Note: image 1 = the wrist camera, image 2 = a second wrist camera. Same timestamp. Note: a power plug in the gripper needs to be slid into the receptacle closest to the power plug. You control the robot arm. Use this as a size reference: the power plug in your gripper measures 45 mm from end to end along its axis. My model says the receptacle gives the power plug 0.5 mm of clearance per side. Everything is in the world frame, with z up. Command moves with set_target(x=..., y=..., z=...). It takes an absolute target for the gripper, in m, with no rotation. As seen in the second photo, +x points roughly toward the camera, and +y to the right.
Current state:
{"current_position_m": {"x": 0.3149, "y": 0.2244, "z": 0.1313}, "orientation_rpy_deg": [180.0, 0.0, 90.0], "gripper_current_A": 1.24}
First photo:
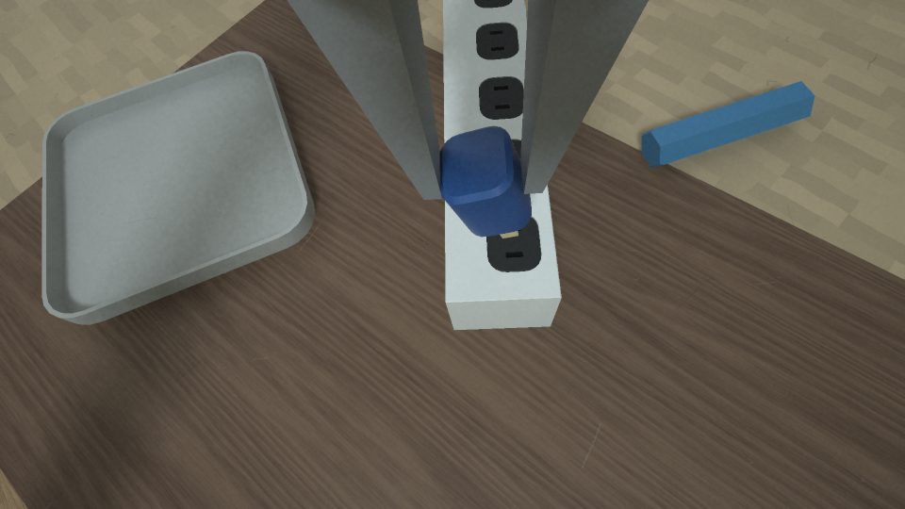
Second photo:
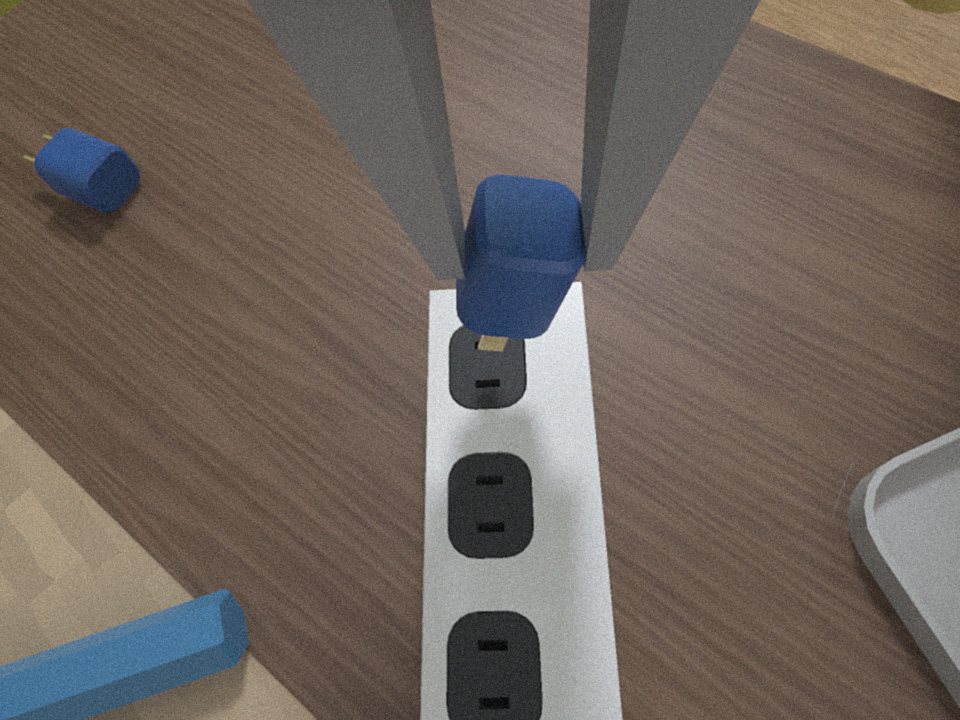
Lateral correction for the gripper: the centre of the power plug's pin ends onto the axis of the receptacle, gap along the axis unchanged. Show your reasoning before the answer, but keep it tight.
Now at {"x": 0.3149, "y": 0.2244, "z": 0.1313}
Move by {"x": 0.0011, "y": -0.0023, "z": 0.0000}
x: 0.3149 + 0.0011 = 0.3160
y: 0.2244 - 0.0023 = 0.2221
z: 0.1313 + 0.0000 = 0.1313
Answer: set_target(x=0.3160, y=0.2221, z=0.1313)

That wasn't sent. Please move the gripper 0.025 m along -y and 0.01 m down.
set_target(x=0.3149, y=0.1994, z=0.1213)

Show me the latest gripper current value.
1.24 A
